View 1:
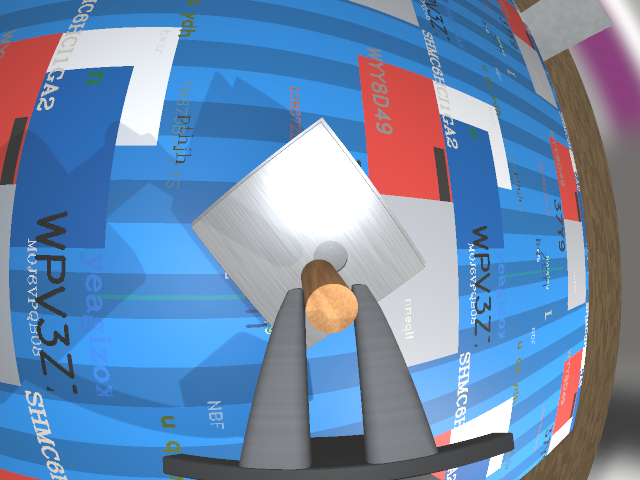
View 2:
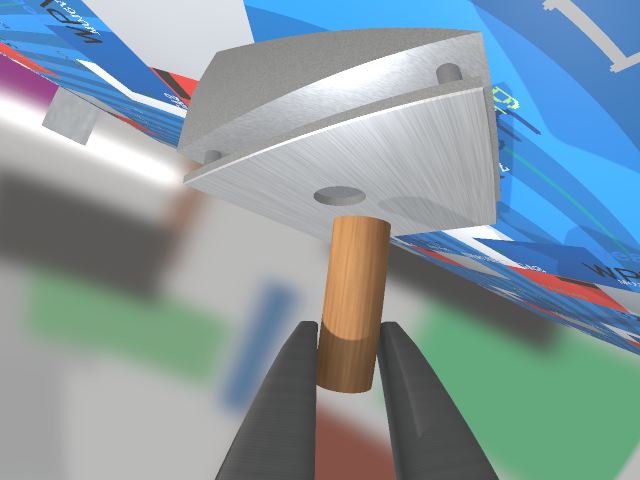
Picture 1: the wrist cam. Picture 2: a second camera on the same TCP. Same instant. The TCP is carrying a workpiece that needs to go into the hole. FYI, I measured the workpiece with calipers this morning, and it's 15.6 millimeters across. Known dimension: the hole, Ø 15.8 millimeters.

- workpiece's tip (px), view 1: [318, 276]
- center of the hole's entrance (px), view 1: [330, 257]
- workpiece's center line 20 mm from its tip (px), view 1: [323, 288]
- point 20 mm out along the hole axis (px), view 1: [332, 269]
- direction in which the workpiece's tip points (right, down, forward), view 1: [-0.09, -0.10, 0.99]
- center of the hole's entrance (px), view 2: [339, 196]
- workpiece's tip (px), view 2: [362, 223]
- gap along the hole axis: 9.9 mm
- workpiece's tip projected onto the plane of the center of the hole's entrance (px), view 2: [361, 189]
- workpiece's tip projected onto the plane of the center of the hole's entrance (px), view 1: [318, 270]
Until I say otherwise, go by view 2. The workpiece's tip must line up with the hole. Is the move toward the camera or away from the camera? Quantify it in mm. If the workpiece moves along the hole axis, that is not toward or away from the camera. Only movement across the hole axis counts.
5.3 mm away
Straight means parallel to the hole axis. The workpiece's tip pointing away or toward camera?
toward
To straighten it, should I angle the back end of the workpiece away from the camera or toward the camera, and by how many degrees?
Toward the camera, 4 degrees
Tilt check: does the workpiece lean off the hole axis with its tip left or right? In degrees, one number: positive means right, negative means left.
6
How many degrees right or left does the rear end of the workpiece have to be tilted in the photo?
6° right.
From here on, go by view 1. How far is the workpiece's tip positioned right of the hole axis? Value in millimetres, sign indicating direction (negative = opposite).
-5.7
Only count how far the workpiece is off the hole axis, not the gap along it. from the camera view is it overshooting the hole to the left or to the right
to the left
